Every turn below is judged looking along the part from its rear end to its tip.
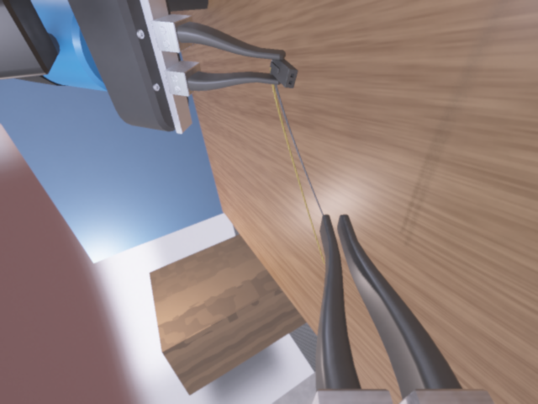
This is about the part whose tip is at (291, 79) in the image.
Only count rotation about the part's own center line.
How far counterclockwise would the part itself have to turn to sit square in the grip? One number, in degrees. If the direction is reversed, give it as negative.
-11.4

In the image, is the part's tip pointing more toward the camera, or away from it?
toward
